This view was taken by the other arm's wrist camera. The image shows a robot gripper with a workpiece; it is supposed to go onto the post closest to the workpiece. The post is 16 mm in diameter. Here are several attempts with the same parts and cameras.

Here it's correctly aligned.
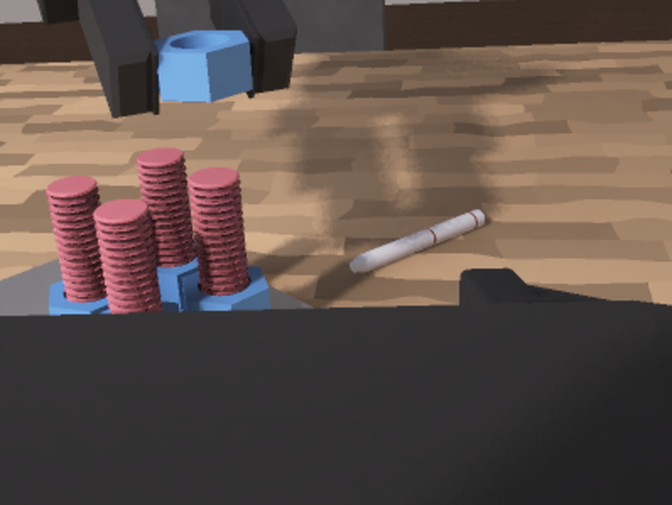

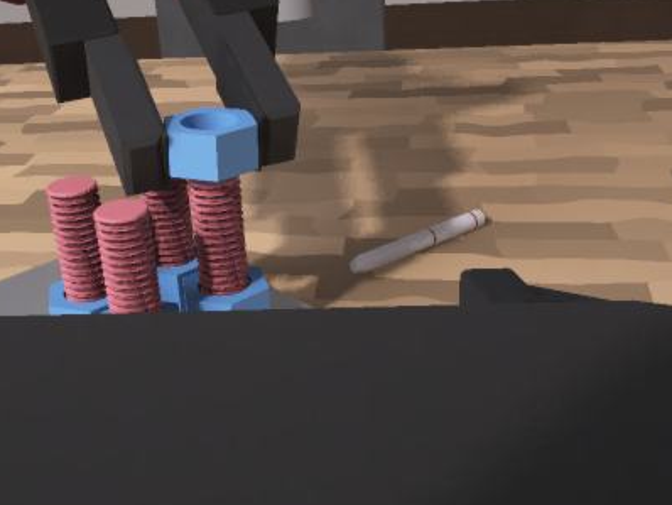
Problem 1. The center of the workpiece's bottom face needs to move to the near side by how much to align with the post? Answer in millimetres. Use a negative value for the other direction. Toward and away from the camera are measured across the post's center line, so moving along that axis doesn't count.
0
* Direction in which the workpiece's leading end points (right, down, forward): [0.05, 0.90, 0.43]

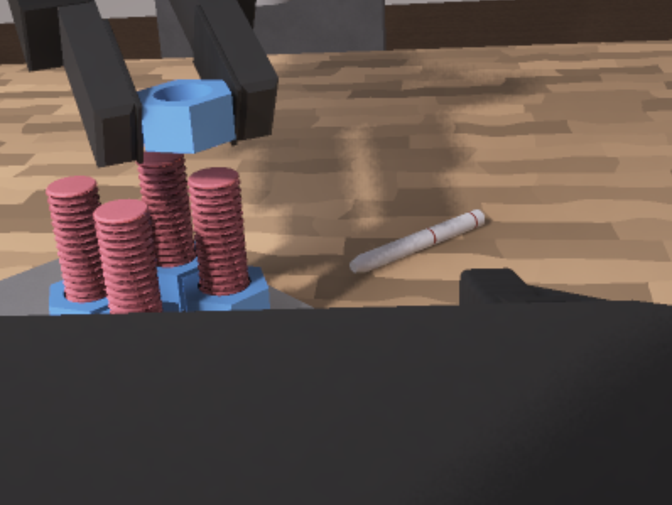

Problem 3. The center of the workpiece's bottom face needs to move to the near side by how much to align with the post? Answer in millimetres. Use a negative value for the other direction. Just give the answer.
-2
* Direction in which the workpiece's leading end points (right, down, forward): [0.09, 0.90, 0.43]

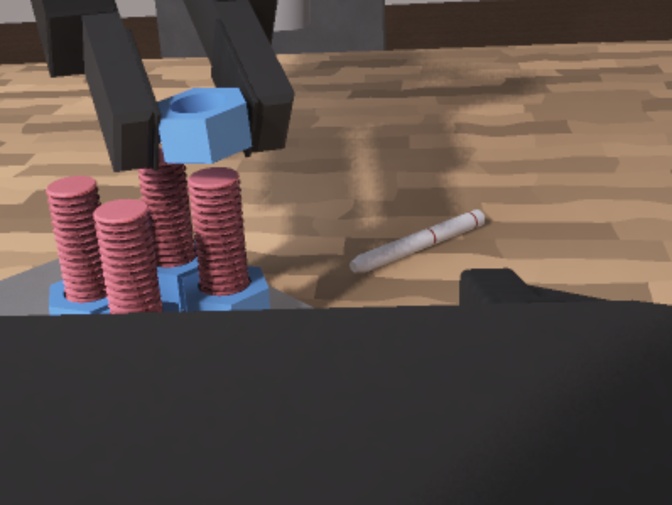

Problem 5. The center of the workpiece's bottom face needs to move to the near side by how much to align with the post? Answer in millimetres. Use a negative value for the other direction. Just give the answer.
3
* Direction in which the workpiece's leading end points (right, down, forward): [0.14, 0.87, 0.47]

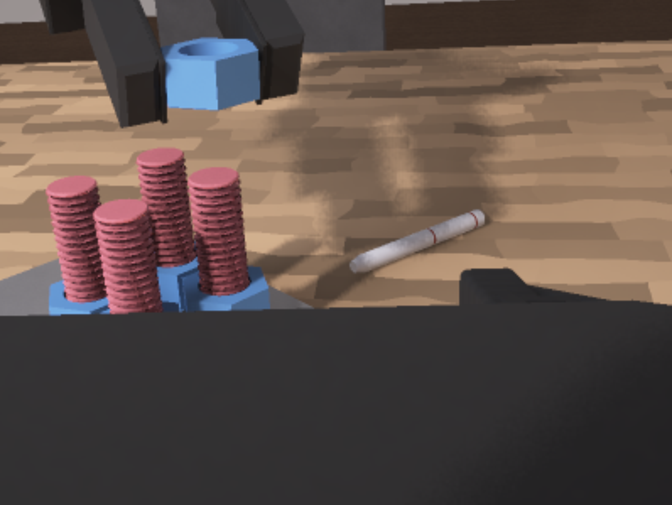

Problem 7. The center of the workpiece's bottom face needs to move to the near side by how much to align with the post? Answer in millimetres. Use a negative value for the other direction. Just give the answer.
-2
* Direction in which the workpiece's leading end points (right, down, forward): [0.06, 0.90, 0.43]

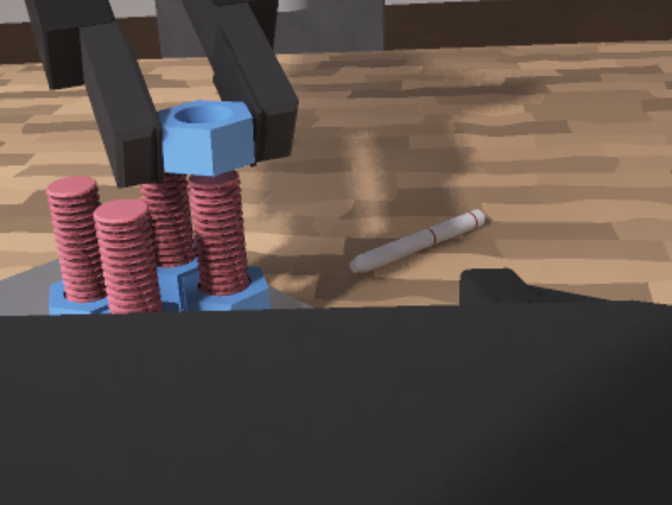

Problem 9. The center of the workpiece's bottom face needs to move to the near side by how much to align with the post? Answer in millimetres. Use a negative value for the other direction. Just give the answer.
-4
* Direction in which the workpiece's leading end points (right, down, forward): [0.06, 0.90, 0.44]

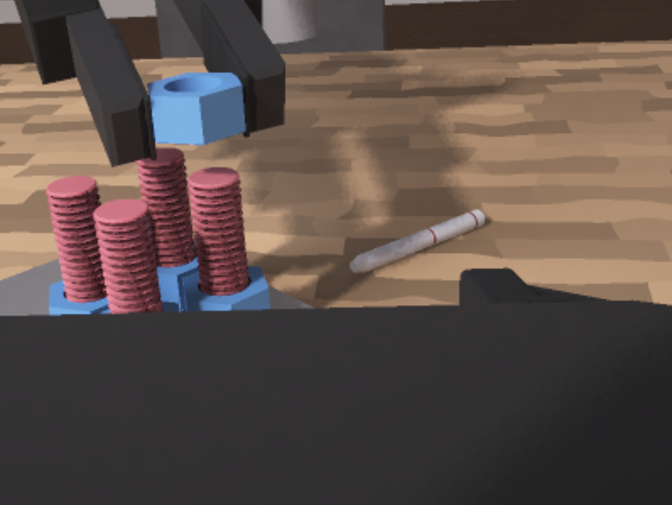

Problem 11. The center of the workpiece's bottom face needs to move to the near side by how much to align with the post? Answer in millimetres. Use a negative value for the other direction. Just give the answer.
-1
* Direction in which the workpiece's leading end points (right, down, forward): [0.09, 0.90, 0.42]

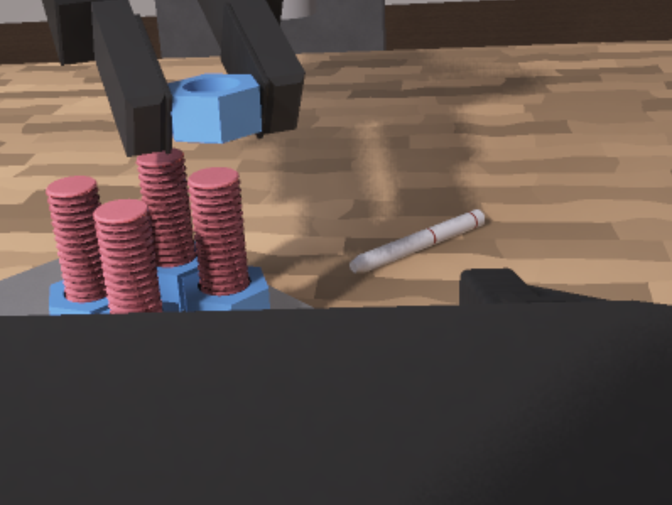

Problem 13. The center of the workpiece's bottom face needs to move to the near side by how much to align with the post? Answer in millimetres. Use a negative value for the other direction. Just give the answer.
5
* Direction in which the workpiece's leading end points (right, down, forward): [0.08, 0.91, 0.41]
